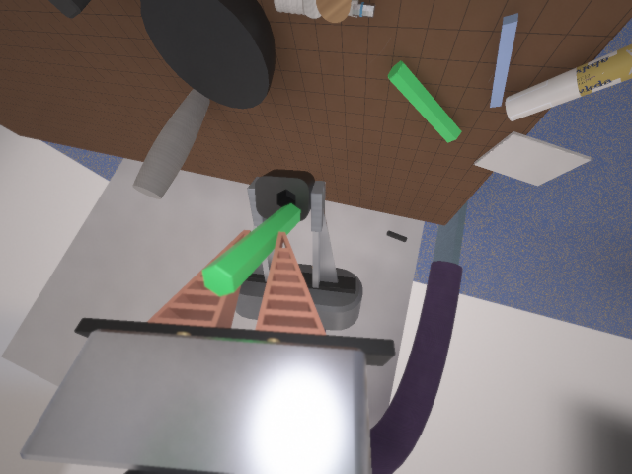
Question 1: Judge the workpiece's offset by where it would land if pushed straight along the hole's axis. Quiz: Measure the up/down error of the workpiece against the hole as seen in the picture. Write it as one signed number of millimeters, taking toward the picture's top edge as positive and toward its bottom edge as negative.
-7.8 mm
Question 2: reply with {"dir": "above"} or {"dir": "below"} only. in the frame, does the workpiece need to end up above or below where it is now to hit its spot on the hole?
{"dir": "above"}
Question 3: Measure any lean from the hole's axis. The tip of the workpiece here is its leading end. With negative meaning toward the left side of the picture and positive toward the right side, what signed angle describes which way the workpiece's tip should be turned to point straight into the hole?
-7°
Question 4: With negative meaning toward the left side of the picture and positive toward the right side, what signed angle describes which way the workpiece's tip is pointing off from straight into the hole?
+7°
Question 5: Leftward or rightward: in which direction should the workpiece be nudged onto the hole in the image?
Leftward
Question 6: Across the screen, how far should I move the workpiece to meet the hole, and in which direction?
5.1 mm to the left
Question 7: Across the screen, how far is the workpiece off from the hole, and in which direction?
5.1 mm to the right
